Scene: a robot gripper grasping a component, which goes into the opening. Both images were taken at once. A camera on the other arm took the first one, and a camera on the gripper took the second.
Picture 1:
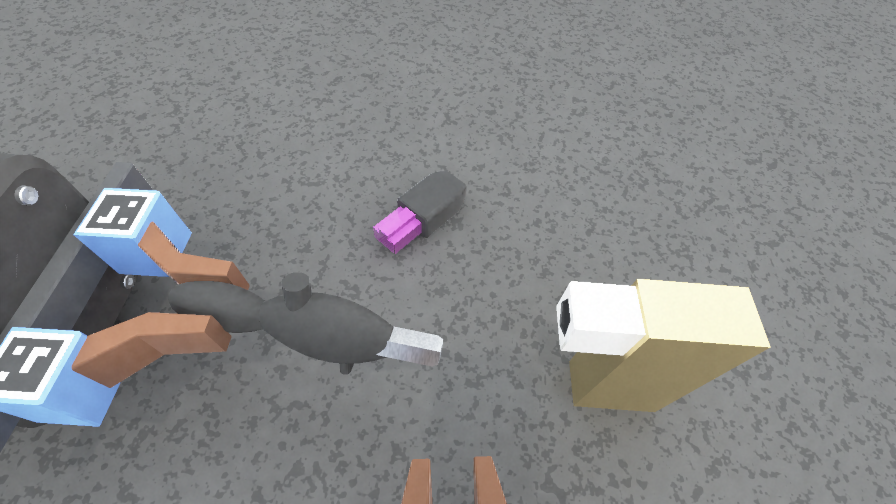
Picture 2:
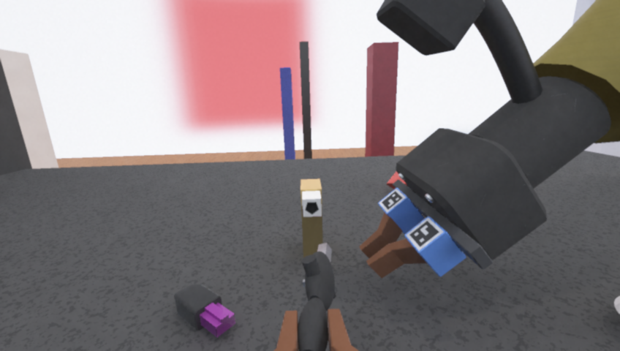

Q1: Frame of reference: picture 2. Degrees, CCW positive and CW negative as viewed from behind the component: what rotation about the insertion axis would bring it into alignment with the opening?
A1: -15°
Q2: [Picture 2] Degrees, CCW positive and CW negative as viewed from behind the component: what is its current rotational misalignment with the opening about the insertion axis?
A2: 15°
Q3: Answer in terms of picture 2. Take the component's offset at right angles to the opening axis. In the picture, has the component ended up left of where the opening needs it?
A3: No
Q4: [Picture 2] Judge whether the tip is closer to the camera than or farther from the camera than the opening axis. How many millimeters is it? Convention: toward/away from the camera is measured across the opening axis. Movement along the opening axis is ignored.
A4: farther, 13.9 mm
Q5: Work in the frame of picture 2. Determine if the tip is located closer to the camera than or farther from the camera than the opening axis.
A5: farther
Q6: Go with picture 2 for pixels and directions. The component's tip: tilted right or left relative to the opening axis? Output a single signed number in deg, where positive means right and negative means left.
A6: 8
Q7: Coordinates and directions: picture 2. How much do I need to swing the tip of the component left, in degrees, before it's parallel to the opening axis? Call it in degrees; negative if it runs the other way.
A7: 8
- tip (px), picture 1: (440, 352)
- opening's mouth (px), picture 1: (564, 316)
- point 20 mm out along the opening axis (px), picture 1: (483, 310)
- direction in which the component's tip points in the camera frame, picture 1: [0.98, 0.19, -0.07]
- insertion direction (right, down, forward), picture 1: [1.00, 0.08, 0.01]
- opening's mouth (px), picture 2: (311, 207)
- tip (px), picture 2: (324, 247)
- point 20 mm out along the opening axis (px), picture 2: (312, 220)
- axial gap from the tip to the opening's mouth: 29.3 mm
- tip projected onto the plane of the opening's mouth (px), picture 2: (321, 226)
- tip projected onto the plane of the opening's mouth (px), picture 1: (552, 360)
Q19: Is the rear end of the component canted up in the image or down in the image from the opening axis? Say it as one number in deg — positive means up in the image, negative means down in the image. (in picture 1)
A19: 7
